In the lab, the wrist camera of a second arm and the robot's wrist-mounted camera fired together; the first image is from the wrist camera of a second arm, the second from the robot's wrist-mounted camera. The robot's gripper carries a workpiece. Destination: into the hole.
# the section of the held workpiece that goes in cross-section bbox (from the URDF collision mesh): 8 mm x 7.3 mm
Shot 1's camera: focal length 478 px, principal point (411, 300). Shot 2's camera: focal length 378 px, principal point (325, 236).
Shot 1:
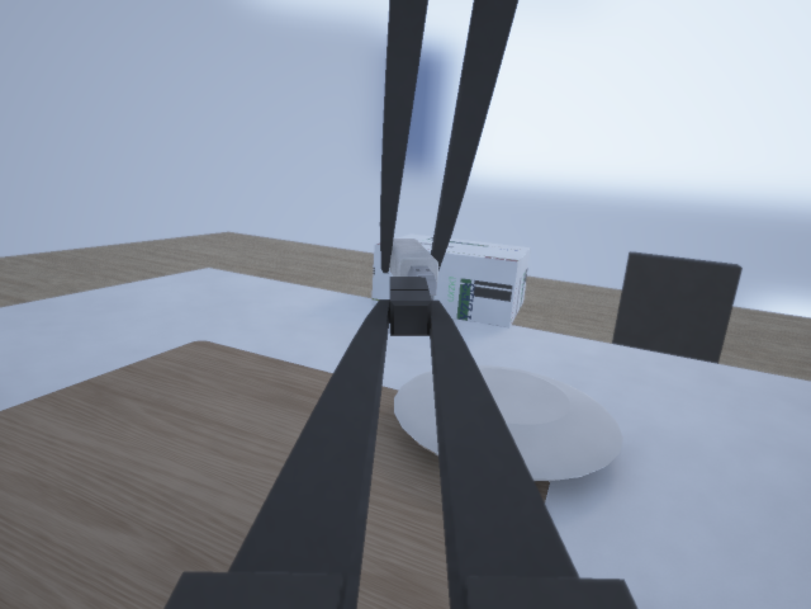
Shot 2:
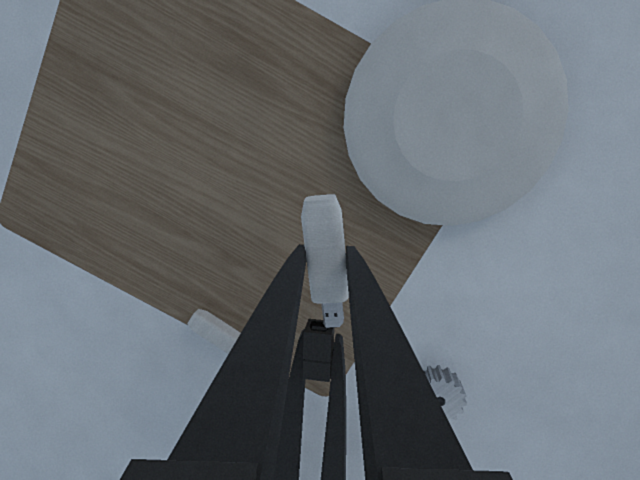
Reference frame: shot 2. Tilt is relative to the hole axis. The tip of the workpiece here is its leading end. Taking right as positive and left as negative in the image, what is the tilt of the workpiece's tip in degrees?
8°
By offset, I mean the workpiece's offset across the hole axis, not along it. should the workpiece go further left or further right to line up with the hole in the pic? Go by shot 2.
further left
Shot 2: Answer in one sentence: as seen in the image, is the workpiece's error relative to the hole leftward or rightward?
Its error is rightward.
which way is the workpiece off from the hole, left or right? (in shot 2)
right
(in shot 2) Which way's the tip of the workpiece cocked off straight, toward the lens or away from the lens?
Toward
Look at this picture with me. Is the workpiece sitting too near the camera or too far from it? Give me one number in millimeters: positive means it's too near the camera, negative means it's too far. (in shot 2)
+2.3 mm
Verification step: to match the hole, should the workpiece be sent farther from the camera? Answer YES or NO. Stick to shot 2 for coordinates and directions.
YES
